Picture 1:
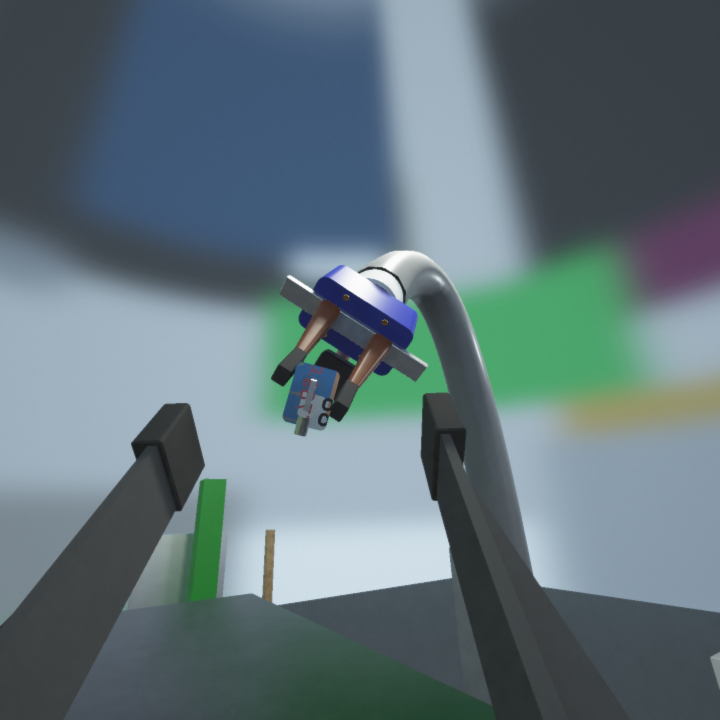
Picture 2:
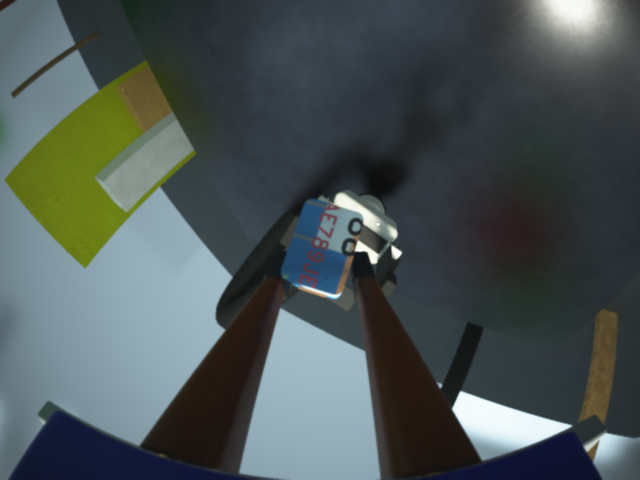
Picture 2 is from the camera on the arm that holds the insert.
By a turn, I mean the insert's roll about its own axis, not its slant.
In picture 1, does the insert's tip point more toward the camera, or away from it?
Toward

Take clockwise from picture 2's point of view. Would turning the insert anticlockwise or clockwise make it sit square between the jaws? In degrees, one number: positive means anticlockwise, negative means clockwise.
+17

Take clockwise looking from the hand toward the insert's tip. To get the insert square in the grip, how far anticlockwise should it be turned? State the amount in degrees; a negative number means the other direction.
+17

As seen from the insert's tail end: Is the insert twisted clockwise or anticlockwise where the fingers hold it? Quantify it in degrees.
17° clockwise
